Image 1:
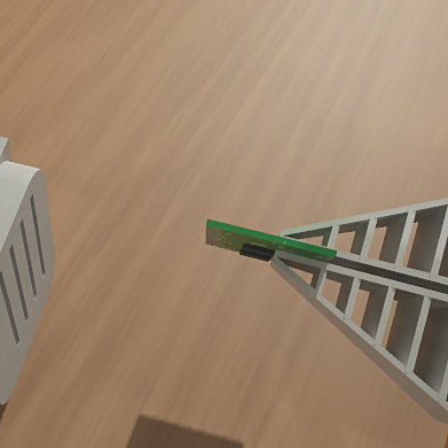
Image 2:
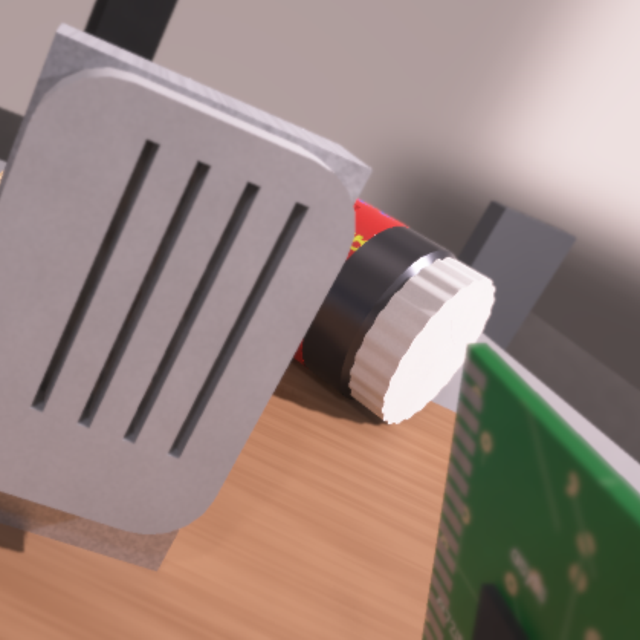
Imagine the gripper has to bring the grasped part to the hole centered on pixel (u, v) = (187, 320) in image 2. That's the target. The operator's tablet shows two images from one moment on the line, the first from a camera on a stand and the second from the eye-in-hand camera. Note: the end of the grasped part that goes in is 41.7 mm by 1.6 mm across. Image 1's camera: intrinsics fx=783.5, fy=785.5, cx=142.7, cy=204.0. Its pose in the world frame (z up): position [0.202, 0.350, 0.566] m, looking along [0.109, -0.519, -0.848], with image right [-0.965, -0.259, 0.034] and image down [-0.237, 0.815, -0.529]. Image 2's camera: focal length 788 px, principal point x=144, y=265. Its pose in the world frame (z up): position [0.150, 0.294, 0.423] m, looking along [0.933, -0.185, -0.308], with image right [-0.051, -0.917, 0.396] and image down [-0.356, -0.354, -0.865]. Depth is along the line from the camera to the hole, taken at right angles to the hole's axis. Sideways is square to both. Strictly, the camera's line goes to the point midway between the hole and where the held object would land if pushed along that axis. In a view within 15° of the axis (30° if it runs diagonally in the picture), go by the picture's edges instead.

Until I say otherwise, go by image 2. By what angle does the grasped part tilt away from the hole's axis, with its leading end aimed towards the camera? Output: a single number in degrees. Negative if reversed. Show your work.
If it were straight, the grasped part would be seen about 46° from end-on
It's seen about 46° from end-on
Its rear end leans 46 - 46 = 0°
Answer: 0

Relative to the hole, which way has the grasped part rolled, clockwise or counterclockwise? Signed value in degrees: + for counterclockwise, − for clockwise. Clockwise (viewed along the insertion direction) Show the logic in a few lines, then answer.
Across its leading end, its midline runs from x=434, y=548 to x=451, y=547
Matched to the hole, that would run from x=435, y=545 to x=450, y=550
So it's rolled about 24° counterclockwise
Answer: +24

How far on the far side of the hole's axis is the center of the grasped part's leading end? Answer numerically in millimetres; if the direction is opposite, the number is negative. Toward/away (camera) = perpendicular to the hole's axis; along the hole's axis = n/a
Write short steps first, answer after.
Image 2: leading end at x=443, y=548, hole at x=187, y=320
Image 1: leading end at x=206, y=232, hole at x=29, y=262
Let g be the gap along the axis, d the offset away from image 2's camera, and s the offset to the right in image 2
s ≈ 16.1 mm
In image 2 it looks 25.5 mm out along the axis: 0.43 g + 0.89 d - 0.15 s = 25.5
In image 1 it looks 42.1 mm out along the axis: 0.97 g + 0.21 d - 0.08 s = 42.1
Solving: g = 42.4 mm, d = 10.9 mm
Answer: +10.9
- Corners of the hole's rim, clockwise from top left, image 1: x=22, y=217, x=37, y=294, x=34, y=300, x=19, y=224
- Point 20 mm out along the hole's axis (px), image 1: x=103, y=281
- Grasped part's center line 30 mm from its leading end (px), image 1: x=320, y=260
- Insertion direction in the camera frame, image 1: [-0.97, -0.24, 0.11]
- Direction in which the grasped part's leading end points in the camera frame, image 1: [-0.97, -0.24, 0.11]
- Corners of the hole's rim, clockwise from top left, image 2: x=247, y=181, x=261, y=186, x=134, y=443, x=122, y=439
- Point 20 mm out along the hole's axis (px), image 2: x=205, y=394
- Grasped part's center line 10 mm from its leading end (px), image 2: x=494, y=635
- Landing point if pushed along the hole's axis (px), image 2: x=322, y=341
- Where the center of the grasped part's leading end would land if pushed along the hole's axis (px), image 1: x=51, y=194
